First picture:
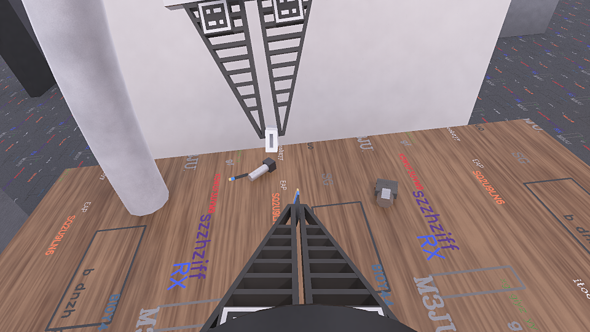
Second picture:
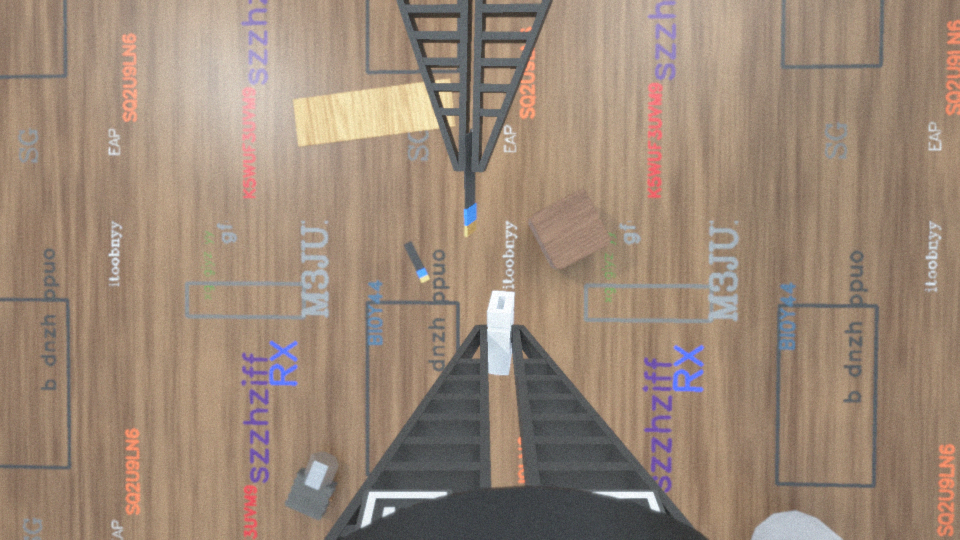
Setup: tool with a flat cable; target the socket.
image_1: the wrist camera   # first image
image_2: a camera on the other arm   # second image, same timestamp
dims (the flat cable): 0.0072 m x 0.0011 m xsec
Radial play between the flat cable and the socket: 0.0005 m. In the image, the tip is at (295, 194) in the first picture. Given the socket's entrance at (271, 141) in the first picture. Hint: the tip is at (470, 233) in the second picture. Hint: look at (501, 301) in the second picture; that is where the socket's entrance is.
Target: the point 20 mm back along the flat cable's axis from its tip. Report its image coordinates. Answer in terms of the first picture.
(297, 207)
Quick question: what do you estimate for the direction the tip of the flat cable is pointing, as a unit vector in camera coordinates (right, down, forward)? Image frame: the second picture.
[0.00, 0.89, 0.45]
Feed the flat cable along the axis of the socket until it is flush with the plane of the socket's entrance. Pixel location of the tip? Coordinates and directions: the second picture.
(470, 258)
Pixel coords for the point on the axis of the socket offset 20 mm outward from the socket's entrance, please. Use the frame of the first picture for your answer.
(269, 148)
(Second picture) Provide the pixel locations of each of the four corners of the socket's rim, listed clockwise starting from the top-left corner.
(499, 295), (506, 295), (503, 308), (496, 308)
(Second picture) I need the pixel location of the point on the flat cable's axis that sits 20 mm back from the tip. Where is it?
(469, 177)
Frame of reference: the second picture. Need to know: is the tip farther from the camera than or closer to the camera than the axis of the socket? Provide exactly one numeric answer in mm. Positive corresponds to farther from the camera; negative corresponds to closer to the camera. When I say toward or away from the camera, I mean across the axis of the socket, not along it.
31.0
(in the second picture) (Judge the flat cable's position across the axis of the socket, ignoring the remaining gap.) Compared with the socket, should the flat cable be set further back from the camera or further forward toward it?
Further forward
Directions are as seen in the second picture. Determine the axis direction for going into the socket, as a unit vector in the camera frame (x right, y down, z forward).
[0.00, 0.90, 0.45]
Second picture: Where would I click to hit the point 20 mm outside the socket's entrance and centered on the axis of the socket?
(502, 241)
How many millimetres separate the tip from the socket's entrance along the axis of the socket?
9.9 mm
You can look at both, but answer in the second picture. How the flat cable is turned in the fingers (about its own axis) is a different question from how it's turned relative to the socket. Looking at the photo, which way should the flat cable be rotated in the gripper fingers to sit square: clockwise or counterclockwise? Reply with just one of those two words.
counterclockwise
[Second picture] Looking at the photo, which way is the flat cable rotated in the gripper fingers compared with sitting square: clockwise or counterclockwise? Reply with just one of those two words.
clockwise
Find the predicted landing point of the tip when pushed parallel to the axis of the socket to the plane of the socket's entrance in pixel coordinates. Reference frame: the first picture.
(295, 188)
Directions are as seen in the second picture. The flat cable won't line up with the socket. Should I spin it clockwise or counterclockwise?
Spin it 17° counterclockwise.
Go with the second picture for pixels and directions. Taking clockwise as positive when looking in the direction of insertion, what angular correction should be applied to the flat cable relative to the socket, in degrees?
-17°
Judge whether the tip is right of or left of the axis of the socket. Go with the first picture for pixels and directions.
Right
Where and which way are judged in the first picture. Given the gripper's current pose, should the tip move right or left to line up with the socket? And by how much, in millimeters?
15.6 mm left
